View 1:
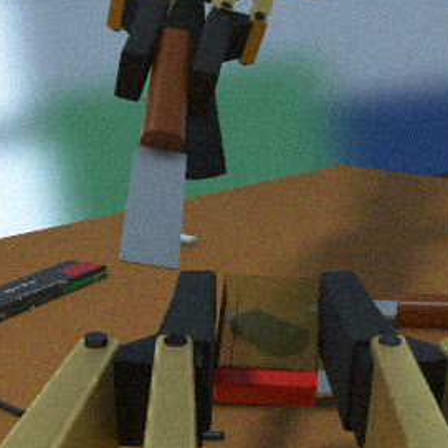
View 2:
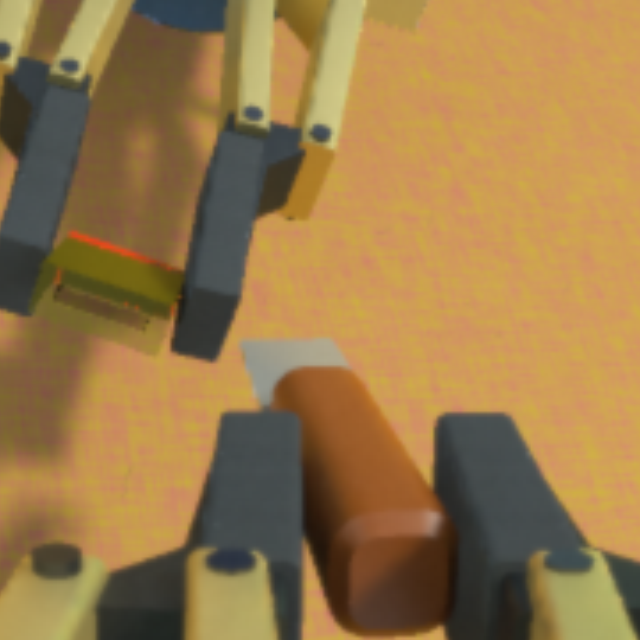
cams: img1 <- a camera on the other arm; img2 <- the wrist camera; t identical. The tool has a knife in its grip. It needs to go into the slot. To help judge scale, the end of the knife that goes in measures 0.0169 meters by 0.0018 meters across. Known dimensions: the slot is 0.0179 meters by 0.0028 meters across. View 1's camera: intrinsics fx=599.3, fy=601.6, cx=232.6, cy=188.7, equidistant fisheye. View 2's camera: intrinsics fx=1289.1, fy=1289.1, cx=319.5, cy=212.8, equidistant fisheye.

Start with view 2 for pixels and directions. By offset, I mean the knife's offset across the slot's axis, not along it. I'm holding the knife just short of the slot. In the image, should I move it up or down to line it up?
up
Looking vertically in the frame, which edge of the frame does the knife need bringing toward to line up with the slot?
The top edge
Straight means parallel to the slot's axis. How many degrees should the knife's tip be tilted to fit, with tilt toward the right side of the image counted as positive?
6.4°
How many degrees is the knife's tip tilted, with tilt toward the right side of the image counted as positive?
-6.4°
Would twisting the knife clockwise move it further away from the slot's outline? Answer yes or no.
No
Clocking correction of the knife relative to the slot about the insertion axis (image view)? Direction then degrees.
CW 18.1 deg
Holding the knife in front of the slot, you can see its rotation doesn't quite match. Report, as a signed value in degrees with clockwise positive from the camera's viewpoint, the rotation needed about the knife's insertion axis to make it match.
+18.1 degrees
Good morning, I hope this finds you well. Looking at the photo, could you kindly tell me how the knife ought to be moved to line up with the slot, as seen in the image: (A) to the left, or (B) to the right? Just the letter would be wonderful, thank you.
A
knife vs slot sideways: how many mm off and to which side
34.0 mm, right
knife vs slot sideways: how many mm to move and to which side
34.0 mm, left
